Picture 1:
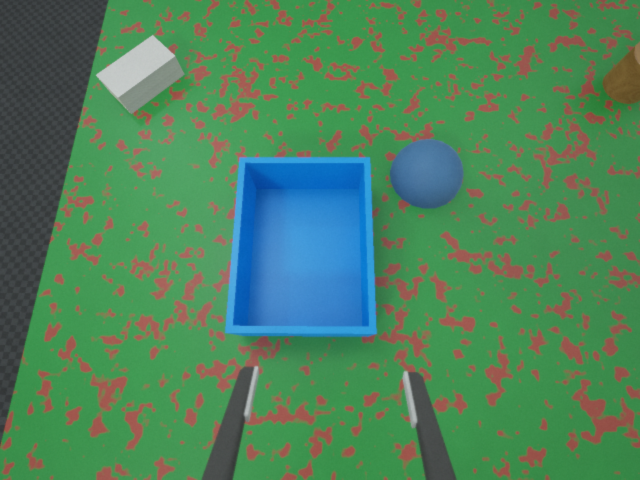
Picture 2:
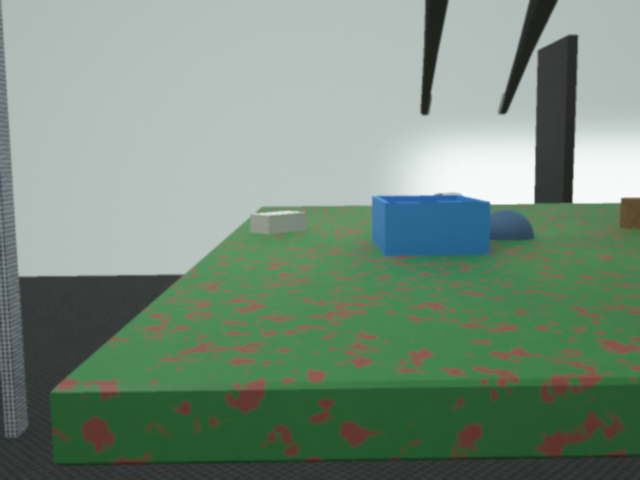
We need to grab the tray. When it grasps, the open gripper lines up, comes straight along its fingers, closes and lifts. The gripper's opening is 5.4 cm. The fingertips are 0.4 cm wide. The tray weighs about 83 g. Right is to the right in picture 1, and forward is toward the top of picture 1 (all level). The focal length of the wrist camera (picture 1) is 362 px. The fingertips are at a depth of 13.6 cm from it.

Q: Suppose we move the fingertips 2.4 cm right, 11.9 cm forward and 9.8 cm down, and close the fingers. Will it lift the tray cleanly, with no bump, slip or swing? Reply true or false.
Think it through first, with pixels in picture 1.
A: Open fingertips: (323, 190) and (398, 192)
Their height above the table: 1.6 cm
Way in: clear.
The fingers overlap it by 4.4 cm from their tips.
Width at the pads: 0.4 cm
Once gripped, the pads press on it head-on.
Weight: about 83 g
Center of mass: (305, 250)
The pads can hold that.
Answer: true

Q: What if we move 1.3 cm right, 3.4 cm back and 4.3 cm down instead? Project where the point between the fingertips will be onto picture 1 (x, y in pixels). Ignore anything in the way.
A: (357, 445)

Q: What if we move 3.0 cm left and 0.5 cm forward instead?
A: (251, 358)

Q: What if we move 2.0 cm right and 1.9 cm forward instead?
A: (382, 319)

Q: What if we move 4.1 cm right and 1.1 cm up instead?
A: (450, 373)
